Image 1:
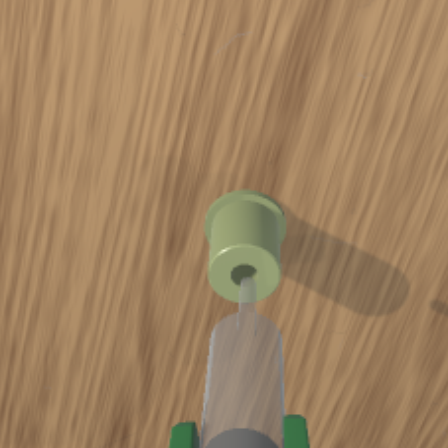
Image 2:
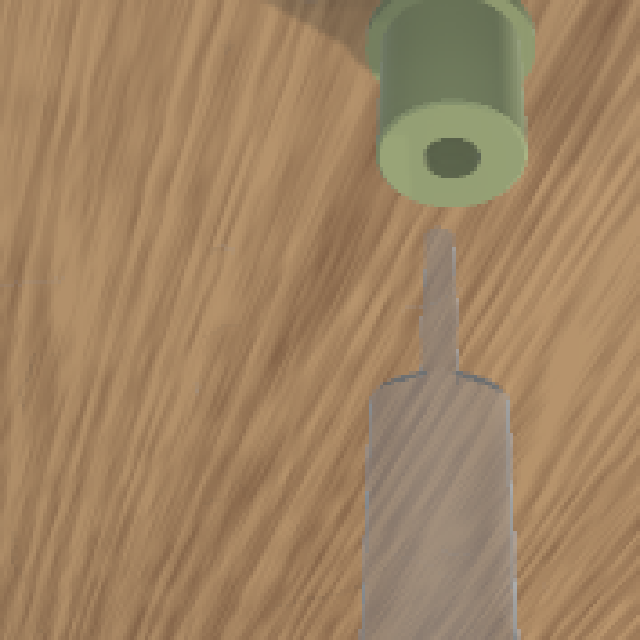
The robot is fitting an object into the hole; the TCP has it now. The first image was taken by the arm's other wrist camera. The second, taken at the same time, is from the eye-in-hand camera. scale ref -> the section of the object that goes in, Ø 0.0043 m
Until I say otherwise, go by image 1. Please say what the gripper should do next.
Tilt the object's rear end 7 degrees to the far side, pivoting on its leading end. Move the object 4.5 mm to the far side. Then slide it straight in.
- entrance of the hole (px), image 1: [244, 275]
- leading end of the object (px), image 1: [248, 283]
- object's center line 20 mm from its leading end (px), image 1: [246, 337]
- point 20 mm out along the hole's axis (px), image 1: [243, 333]
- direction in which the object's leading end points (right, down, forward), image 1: [0.02, -0.30, 0.95]
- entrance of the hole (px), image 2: [451, 158]
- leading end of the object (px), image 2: [439, 236]
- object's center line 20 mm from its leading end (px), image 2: [439, 392]
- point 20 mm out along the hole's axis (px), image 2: [452, 290]
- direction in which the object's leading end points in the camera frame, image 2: [0.00, -0.72, 0.69]
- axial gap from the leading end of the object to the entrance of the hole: 8.5 mm
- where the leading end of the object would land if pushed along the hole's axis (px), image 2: [439, 183]
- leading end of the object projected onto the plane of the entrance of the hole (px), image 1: [248, 260]

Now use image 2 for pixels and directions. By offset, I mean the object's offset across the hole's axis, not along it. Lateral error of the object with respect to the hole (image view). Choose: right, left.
Left

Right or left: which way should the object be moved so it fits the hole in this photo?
right
